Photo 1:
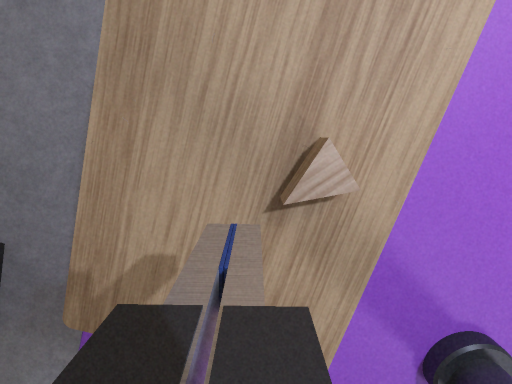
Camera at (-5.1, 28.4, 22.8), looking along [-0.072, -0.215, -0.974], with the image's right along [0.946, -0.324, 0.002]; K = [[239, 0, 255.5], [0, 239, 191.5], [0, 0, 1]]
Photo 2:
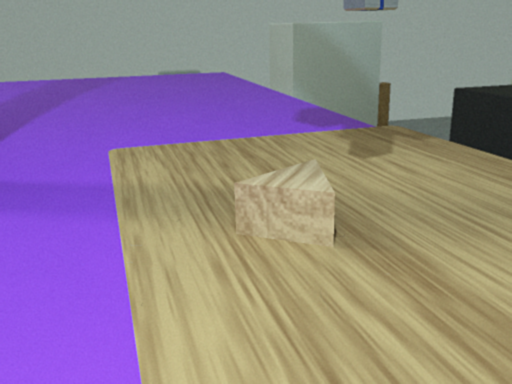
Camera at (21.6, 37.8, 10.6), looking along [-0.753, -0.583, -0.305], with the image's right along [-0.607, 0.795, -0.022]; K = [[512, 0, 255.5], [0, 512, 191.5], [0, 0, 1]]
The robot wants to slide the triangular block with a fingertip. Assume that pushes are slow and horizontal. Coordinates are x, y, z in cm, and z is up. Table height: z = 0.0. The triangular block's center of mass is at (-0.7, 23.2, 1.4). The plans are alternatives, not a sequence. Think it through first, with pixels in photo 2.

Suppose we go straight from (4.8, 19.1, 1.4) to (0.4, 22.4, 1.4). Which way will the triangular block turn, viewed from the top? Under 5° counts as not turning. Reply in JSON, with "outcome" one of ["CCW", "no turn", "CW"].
Center of mass: (295, 202)
Path: (169, 217) to (270, 205)
The line of the push goes through the center of mass.
That leaves almost no lever to turn it.
Answer: {"outcome": "no turn"}

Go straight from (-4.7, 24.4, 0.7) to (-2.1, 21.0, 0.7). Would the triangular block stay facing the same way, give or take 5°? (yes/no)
Center of mass: (295, 202)
Path: (347, 198) to (276, 200)
Looking along the push, its line passes 2.4 cm right of the center of mass.
Pushing on the right turns it counterclockwise.
Answer: no

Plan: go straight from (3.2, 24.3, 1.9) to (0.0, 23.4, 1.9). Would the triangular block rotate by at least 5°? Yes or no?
Center of mass: (295, 202)
Path: (268, 219) to (290, 198)
The line of the push goes through the center of mass.
That leaves almost no lever to turn it.
Answer: No

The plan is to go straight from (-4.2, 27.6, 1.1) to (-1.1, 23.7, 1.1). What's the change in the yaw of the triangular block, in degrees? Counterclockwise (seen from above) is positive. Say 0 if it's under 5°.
Center of mass: (295, 202)
Path: (395, 205) to (305, 208)
The line of the push goes through the center of mass.
That leaves almost no lever to turn it.
Answer: 0
